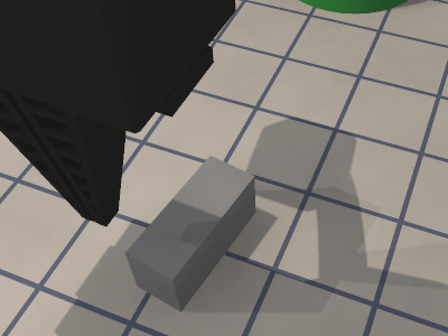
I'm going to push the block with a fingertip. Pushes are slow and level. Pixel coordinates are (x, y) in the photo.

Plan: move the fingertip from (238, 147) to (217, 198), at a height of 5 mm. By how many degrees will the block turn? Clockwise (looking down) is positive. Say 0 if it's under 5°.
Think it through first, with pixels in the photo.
In the photo, it goes mostly down.
The center of mass is at (196, 230). Projected to the push's height, it's at (198, 241).
The push's line passes through the center of mass.
Pushing down, through the center of mass, slides it with almost no turn.
Answer: 0
